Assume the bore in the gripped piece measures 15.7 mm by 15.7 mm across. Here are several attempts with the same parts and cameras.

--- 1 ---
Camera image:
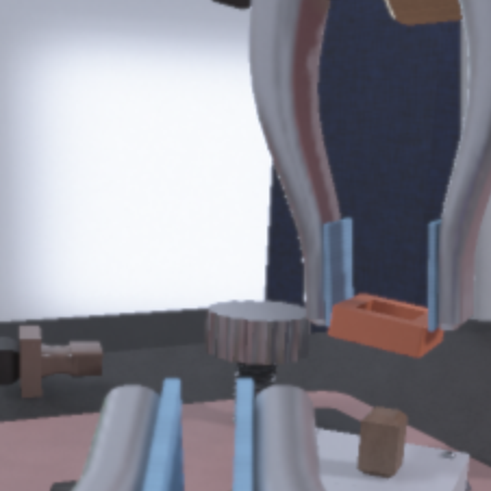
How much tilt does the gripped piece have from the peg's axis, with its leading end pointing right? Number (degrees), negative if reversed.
-6

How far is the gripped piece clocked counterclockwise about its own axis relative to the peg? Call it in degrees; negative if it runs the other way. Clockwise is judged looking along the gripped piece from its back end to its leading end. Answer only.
-3
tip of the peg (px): (385, 411)
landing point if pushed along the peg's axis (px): (379, 409)

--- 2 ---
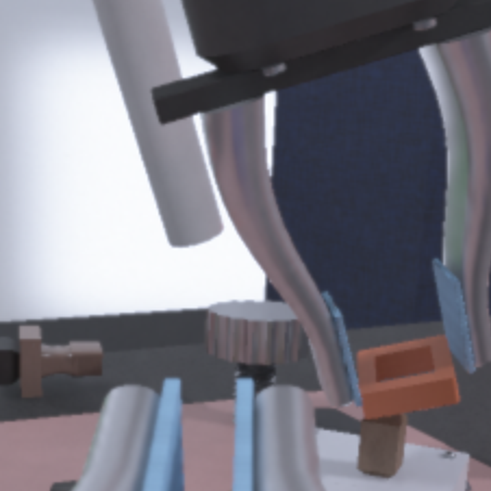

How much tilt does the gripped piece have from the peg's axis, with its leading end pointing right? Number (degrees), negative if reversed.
15

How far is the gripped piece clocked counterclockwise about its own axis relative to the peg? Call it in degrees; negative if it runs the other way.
15
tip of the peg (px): (385, 411)
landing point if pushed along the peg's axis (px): (406, 410)

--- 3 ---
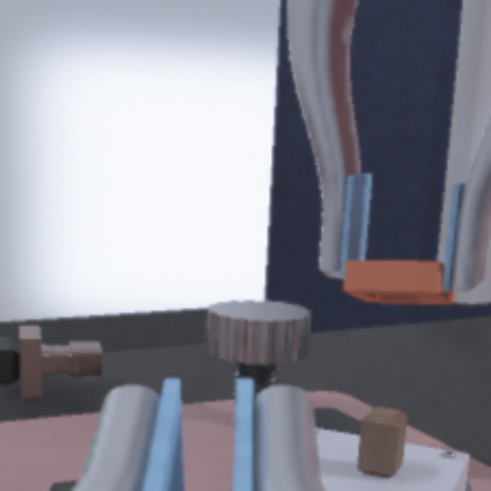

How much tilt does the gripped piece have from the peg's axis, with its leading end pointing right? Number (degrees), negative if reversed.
2

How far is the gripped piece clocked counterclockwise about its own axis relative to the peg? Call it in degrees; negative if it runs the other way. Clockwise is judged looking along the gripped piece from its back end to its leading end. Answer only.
-2
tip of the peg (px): (385, 411)
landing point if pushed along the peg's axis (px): (389, 406)

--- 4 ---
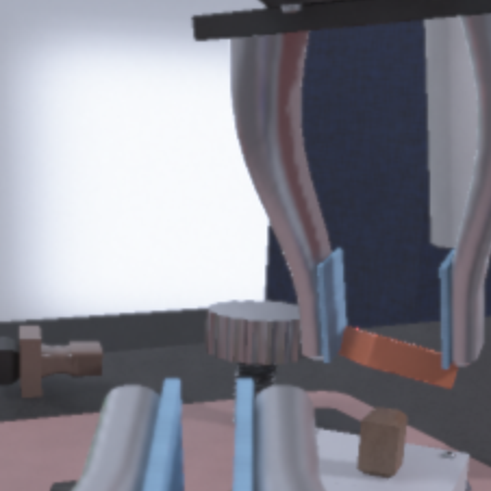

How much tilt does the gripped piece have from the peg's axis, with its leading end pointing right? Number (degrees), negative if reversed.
-11

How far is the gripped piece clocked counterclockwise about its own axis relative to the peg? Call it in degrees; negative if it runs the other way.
32
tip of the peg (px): (385, 411)
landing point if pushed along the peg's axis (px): (388, 411)

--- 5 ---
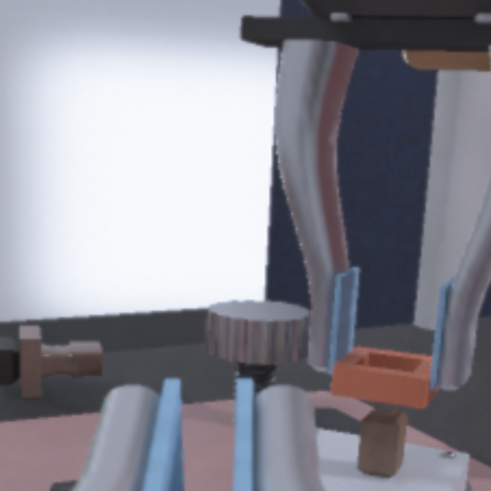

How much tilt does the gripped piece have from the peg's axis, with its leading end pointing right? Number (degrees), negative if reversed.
0

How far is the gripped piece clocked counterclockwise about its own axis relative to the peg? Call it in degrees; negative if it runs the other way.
0
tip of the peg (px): (385, 411)
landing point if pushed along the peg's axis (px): (385, 411)

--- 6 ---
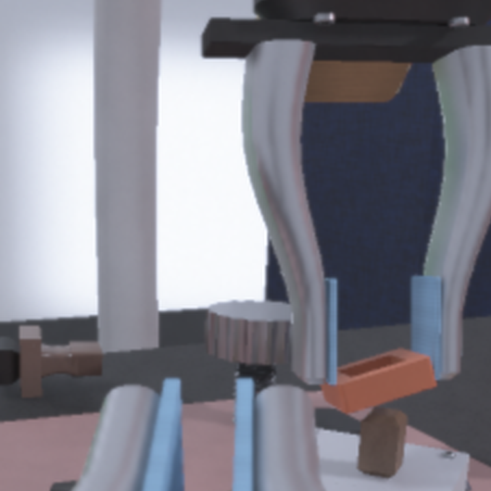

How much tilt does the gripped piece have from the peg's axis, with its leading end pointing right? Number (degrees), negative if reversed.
19

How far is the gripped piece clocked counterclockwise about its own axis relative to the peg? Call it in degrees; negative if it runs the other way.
31
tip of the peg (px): (385, 411)
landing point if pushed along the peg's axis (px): (376, 413)

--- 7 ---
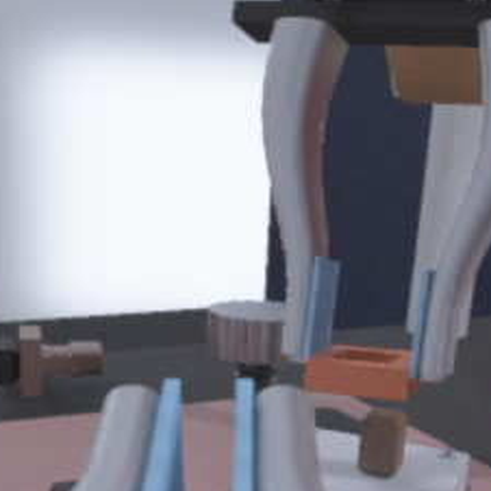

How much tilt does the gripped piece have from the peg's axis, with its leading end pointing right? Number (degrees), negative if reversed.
2

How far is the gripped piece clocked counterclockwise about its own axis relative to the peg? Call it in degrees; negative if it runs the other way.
0
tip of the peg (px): (385, 411)
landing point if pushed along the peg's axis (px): (362, 423)

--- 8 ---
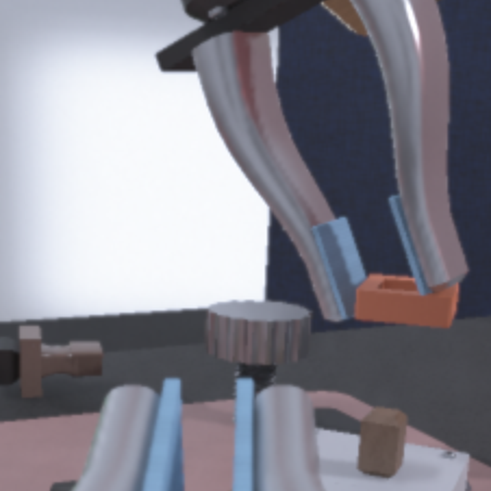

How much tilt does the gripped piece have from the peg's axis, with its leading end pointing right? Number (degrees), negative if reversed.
1

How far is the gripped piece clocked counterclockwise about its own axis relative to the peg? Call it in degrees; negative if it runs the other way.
5
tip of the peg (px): (385, 411)
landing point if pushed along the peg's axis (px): (397, 402)
